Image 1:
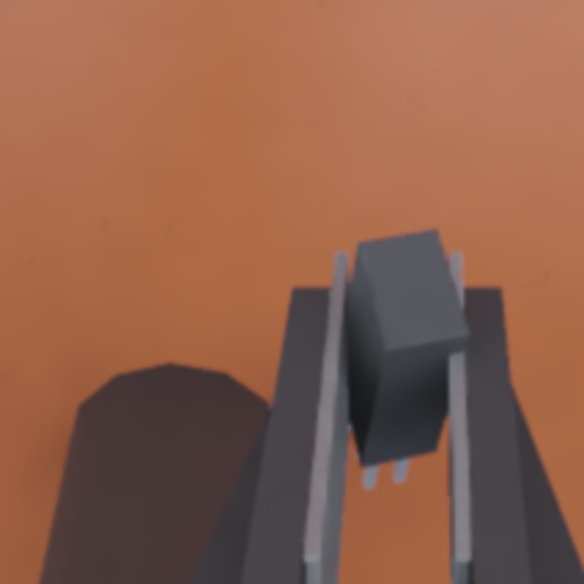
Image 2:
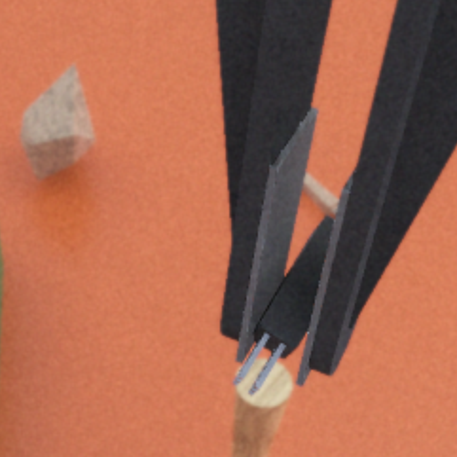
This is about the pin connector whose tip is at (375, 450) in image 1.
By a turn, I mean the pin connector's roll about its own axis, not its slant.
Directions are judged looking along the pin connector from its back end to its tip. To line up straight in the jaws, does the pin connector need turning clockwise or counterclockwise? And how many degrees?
Clockwise, 15 deg

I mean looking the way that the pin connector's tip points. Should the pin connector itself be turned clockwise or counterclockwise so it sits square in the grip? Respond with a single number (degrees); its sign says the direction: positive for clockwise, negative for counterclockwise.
15

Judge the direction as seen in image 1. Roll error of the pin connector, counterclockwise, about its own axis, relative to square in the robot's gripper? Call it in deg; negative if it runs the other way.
15

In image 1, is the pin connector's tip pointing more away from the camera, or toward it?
Away

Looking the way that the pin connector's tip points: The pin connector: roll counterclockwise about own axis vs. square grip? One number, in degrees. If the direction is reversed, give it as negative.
15
